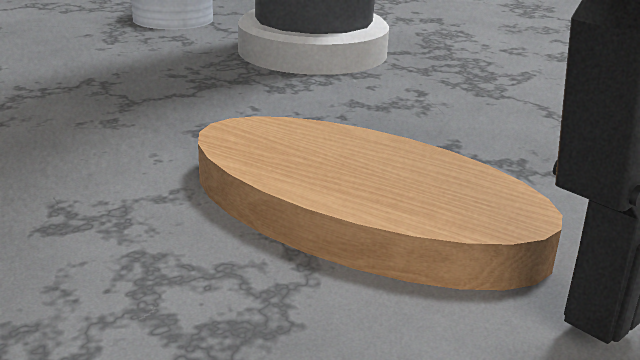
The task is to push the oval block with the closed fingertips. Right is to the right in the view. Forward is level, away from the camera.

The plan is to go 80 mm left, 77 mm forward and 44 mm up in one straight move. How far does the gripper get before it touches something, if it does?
About 21 mm
